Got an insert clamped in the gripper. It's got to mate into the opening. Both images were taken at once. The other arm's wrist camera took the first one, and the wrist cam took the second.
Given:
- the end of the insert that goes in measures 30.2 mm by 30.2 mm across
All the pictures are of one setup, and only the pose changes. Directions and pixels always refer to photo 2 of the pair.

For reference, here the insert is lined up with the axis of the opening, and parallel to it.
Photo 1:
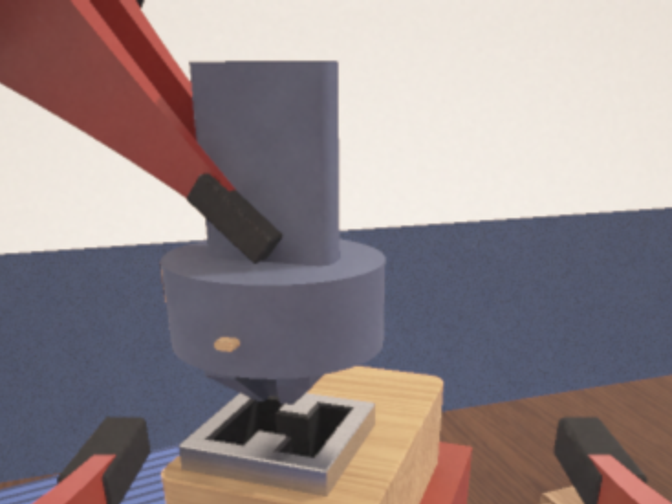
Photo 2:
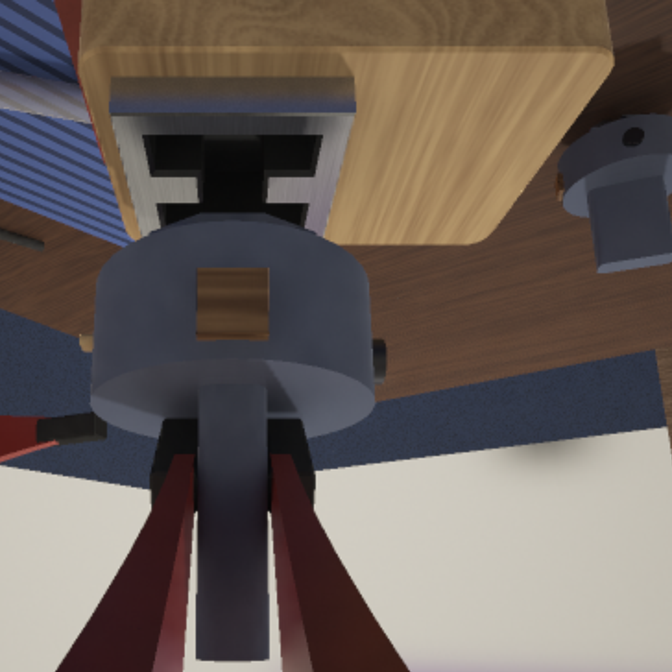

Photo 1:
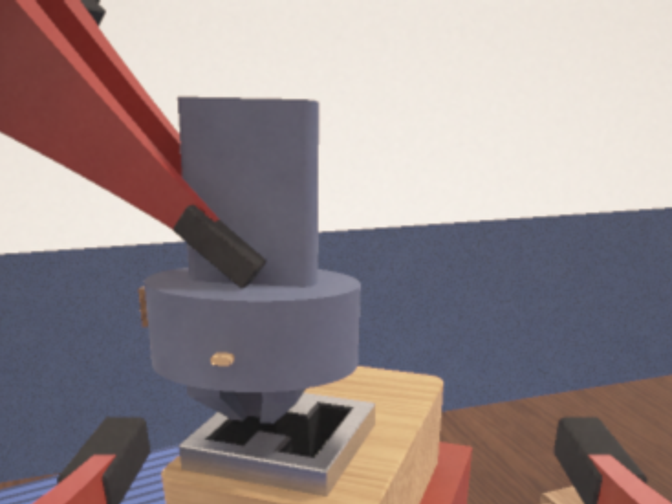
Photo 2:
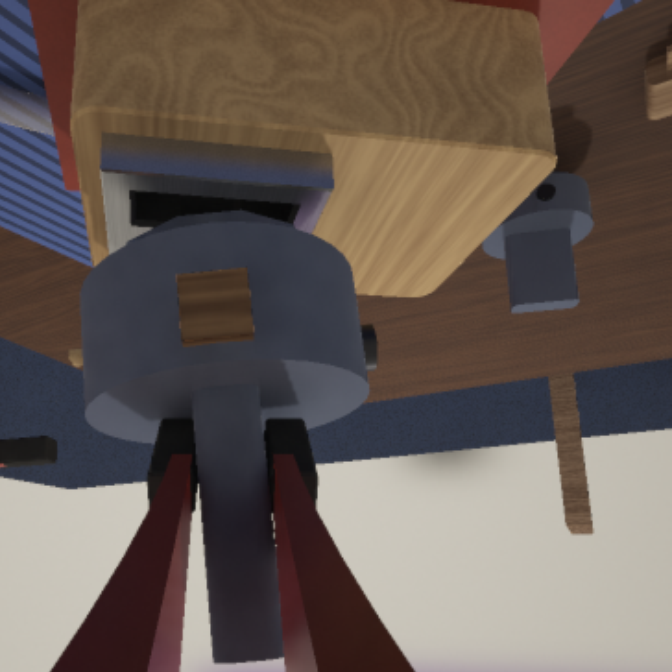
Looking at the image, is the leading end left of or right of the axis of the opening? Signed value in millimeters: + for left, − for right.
-0.6
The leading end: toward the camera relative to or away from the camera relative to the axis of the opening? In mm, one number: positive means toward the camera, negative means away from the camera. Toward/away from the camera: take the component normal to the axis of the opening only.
7.8
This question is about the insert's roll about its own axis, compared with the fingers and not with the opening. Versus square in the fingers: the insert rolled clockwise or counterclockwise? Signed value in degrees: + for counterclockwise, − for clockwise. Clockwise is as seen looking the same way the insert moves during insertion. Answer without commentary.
2
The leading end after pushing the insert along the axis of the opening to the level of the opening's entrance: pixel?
(211, 222)

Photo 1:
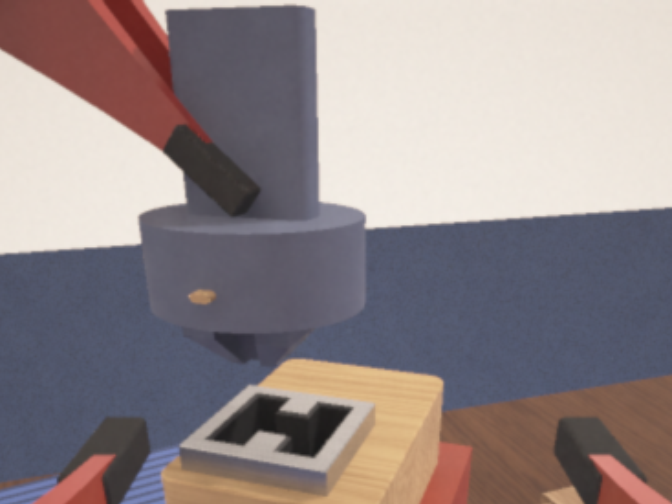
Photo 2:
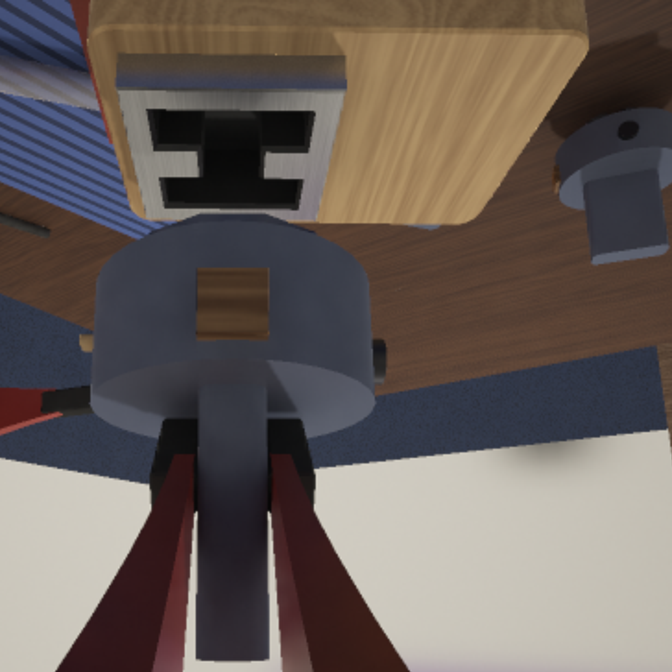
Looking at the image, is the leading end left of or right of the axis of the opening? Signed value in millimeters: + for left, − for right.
-0.5
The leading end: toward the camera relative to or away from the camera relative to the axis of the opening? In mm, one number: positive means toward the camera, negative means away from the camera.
5.5
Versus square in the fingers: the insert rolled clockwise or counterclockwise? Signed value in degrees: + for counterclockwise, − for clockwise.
0
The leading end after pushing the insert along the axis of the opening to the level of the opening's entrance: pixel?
(233, 148)

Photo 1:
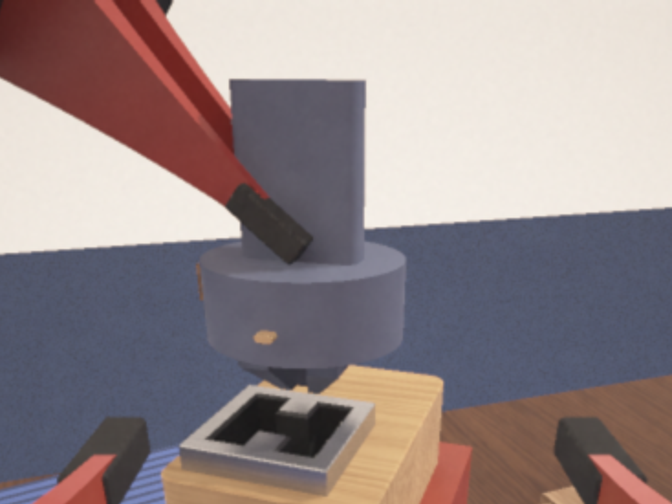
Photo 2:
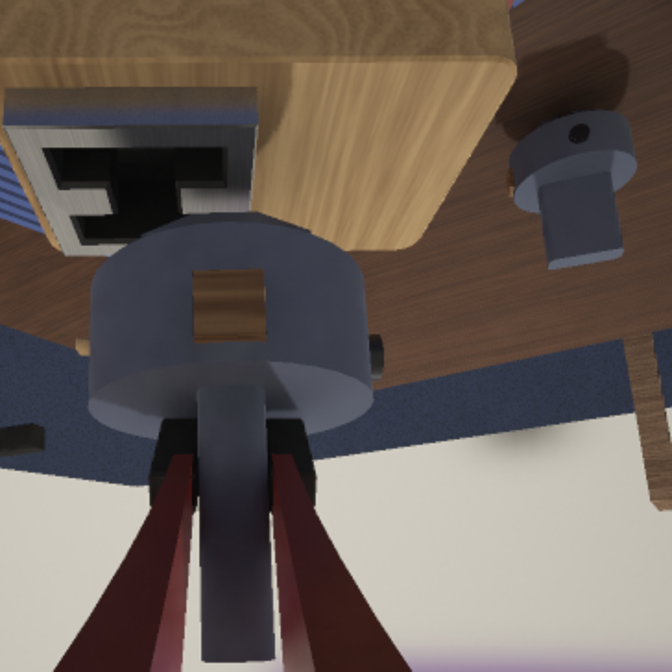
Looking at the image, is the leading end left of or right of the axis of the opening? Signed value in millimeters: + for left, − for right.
-16.3
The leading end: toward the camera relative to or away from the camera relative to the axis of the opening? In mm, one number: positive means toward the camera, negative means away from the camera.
-0.6
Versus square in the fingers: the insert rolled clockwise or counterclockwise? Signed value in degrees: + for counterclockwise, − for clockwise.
0
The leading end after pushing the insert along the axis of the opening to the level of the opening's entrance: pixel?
(225, 204)

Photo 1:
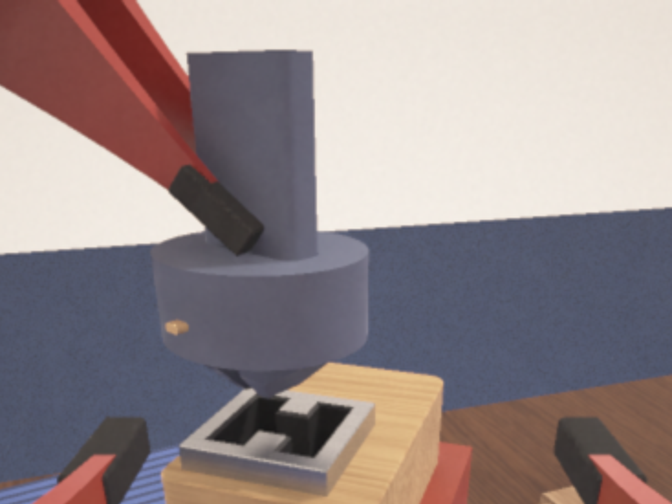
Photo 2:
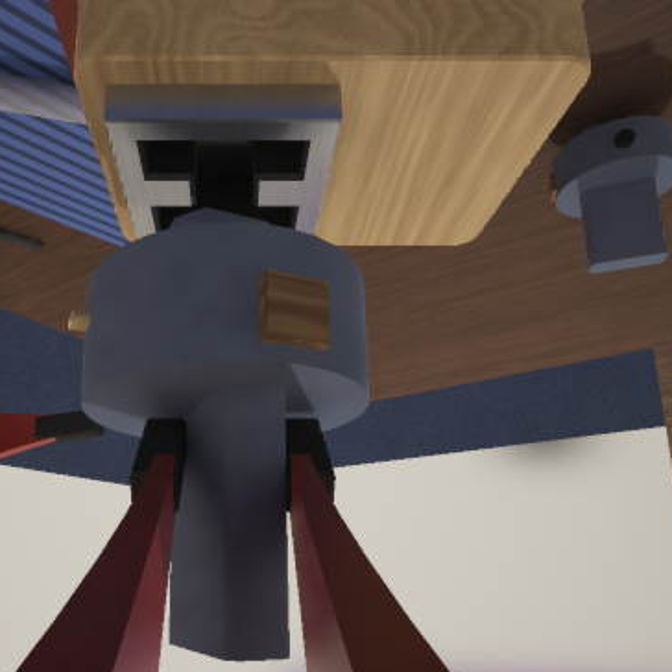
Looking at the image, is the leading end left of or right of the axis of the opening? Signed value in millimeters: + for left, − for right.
0.0
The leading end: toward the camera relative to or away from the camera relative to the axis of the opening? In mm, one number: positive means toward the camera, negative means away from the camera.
3.8
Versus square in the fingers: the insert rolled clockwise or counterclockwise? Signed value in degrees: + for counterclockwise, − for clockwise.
-22
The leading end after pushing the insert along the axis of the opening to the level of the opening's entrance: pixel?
(224, 182)

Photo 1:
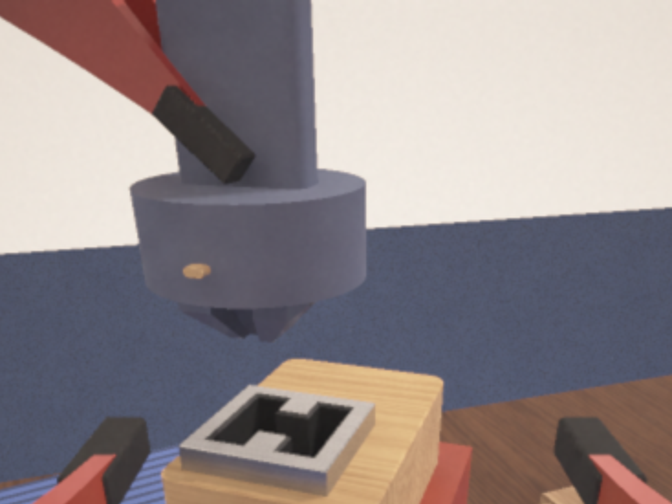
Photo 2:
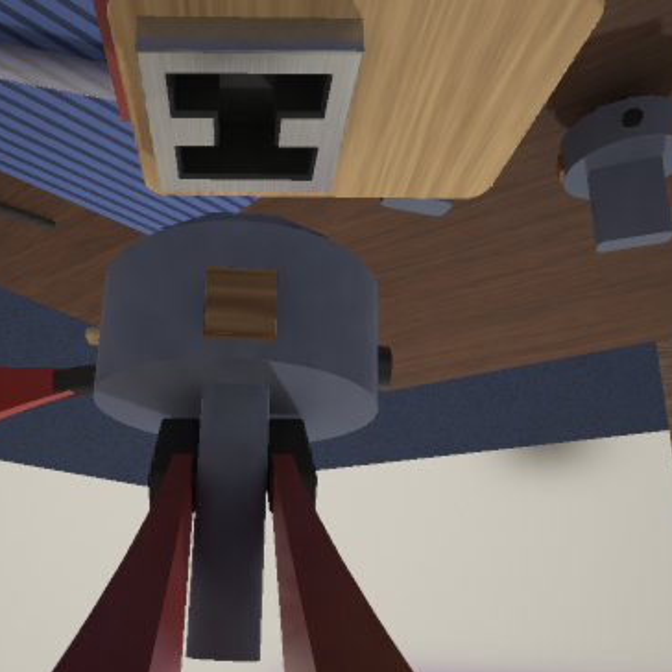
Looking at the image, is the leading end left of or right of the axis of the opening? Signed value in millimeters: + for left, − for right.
0.4
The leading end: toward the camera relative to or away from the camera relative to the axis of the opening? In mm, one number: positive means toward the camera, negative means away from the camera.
4.7
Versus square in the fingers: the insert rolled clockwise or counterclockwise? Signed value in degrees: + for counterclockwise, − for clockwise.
-1
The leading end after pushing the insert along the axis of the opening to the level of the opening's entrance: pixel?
(245, 117)
